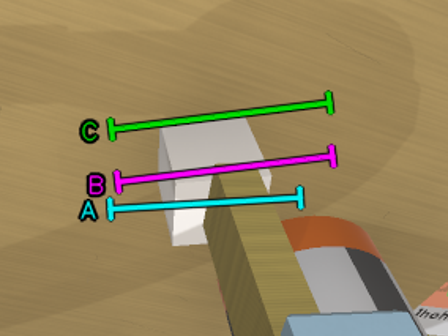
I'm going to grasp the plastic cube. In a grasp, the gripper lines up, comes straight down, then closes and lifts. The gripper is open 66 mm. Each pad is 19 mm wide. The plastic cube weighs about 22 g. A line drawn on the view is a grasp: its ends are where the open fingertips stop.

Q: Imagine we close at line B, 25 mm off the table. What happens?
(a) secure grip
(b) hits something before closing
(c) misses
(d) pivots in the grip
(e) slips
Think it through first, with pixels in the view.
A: Open fingertips: (117, 181) and (332, 156)
Way in: clear.
The fingers overlap it by 4 mm from their tips.
Width at the pads: 29 mm
Once gripped, the pads press on it head-on.
Weight: about 22 g
Center of mass: (208, 179), 11 mm horizontally from the middle of where it's gripped
The pads can hold that.
Answer: a
